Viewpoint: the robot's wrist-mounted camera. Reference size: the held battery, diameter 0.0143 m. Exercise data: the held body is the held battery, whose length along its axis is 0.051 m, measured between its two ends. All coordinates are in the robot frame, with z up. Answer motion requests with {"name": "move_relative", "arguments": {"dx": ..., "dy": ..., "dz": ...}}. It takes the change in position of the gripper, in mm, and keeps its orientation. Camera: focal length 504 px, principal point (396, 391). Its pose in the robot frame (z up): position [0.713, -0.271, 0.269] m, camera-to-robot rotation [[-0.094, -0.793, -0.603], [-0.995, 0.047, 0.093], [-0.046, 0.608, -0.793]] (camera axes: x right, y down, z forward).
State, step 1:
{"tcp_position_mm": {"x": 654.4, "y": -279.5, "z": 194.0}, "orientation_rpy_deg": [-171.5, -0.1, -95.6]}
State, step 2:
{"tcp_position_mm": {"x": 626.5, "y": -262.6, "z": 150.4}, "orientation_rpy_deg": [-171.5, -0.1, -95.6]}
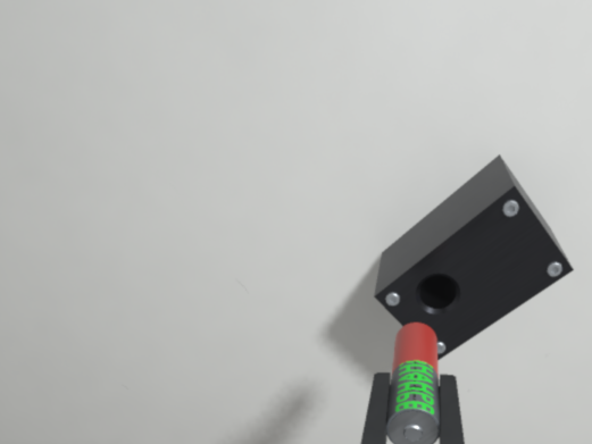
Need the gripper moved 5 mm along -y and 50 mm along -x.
{"name": "move_relative", "arguments": {"dx": -50.0, "dy": -5.0, "dz": 0.0}}

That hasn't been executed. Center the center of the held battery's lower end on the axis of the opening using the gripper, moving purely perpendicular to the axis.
{"name": "move_relative", "arguments": {"dx": -1.9, "dy": -8.1, "dz": 0.0}}

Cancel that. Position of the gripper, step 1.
{"x": 654.4, "y": -279.5, "z": 194.0}
